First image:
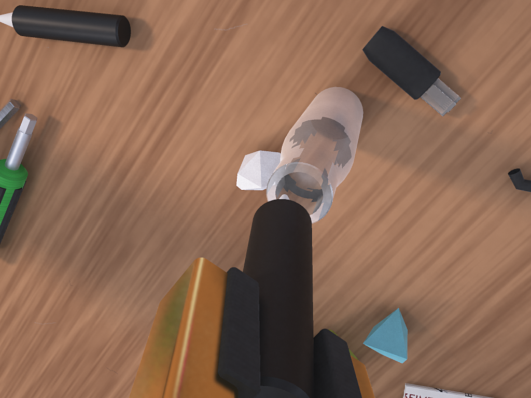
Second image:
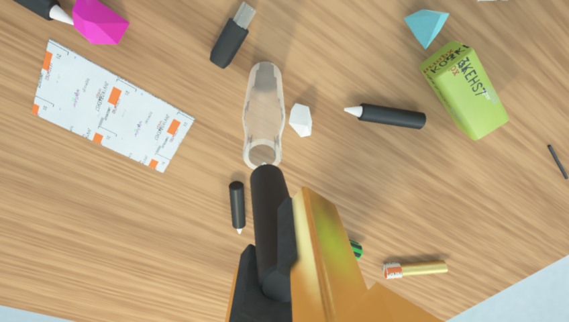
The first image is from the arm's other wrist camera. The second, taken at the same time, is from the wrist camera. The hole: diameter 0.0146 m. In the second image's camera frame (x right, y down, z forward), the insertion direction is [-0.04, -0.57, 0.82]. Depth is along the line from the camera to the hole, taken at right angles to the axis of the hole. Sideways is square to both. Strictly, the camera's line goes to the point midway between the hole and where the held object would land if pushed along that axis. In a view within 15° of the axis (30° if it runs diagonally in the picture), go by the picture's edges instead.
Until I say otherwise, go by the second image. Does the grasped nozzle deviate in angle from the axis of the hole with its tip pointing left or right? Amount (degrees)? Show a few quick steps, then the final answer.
Tip at (264, 164)
50 mm back along its center line: (275, 224)
If it were straight, that would be at (261, 239)
The difference has a component of 13.1 px right
At about 2.65 px/mm, that's 13.1 / 2.65 = 4.9 mm
Its tail end leans asin(4.9 / 50) = 6° that way, so its tip points left
=> left, 6°
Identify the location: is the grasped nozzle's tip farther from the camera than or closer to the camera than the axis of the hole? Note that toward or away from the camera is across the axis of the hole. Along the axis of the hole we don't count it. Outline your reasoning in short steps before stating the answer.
The second image: tip at (264, 164), hole at (262, 156)
The first image: tip at (284, 197), hole at (298, 194)
Let g be the gap along the axis, d the offset away from the second image's camera, and s the offset to the right in the second image
s ≈ 1.1 mm
In the second image it looks 4.1 mm out along the axis: 0.56 g + 0.83 d - 0.01 s = 4.1
In the first image it looks -3.6 mm across the axis (right is positive): -0.97 d + 0.26 s = -3.6
Solving: g = 1.4 mm, d = 4.0 mm
=> farther
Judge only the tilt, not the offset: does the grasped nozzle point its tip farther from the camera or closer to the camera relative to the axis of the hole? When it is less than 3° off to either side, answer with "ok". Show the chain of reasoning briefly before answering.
Tip at (264, 164)
50 mm back along its center line: (275, 224)
If it were straight, that would be at (261, 239)
The difference has a component of 14.1 px closer to the camera
At about 1.79 px/mm, that's 14.1 / 1.79 = 7.9 mm
Its tail end leans asin(7.9 / 50) = 9° that way, so its tip points farther from the camera
=> farther
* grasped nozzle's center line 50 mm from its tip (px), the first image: (274, 306)
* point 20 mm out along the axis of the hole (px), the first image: (286, 221)
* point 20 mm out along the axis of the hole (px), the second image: (261, 180)
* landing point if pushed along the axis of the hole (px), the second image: (264, 162)
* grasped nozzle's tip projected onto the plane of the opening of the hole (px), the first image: (285, 195)
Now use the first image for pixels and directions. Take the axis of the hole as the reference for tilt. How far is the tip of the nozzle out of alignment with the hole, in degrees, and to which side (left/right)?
10 degrees, left
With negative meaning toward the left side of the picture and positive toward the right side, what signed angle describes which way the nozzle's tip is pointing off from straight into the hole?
-10°
